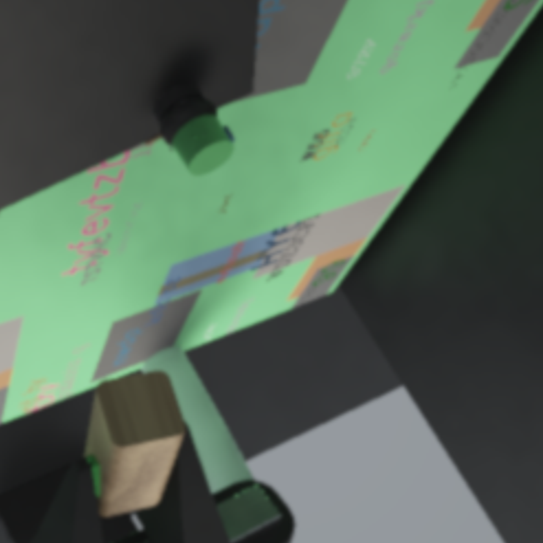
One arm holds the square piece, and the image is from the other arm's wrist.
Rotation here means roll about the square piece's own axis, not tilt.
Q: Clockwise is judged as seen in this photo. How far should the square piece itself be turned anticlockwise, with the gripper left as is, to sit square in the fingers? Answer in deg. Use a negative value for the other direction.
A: 13.2
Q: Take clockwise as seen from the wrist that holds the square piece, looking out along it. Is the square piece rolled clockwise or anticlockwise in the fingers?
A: Anticlockwise
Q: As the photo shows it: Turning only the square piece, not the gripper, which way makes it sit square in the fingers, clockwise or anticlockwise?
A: Anticlockwise
